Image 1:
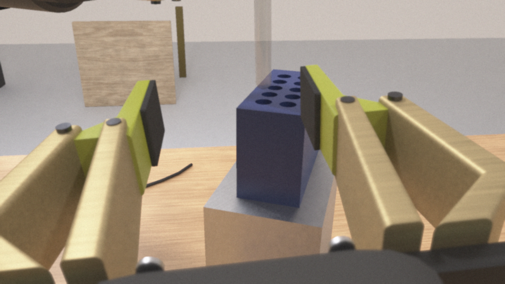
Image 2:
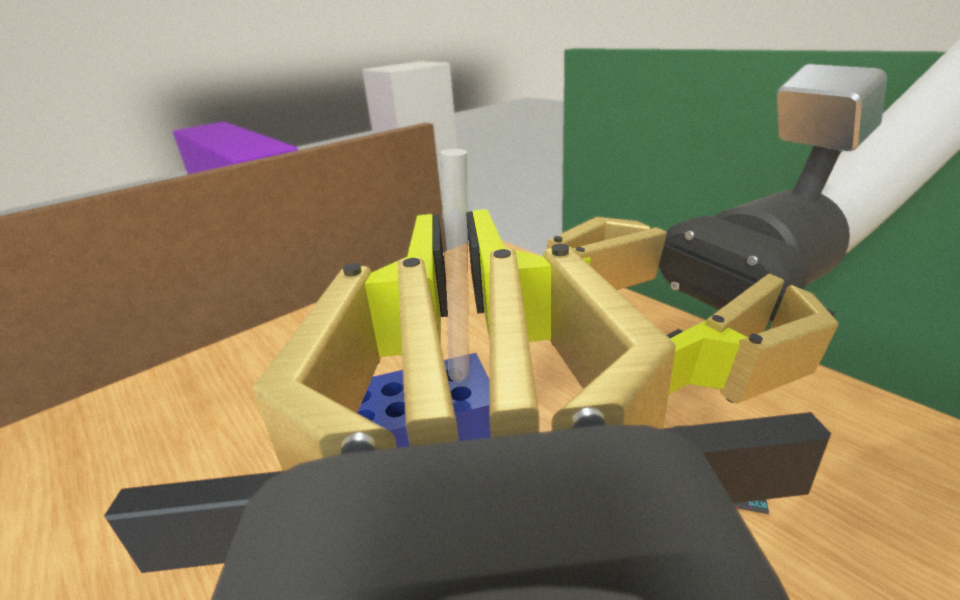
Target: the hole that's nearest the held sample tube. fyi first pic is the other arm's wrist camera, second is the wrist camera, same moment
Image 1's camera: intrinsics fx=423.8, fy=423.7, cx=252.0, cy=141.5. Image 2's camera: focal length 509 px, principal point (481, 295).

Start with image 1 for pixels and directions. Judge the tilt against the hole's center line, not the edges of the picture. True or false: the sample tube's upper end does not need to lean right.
false
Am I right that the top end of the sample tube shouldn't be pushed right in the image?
No
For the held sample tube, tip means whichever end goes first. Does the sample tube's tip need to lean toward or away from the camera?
It needs to lean toward the camera.
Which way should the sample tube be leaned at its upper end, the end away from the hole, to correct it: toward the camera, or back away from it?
Back away from it
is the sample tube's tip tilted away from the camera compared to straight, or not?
yes
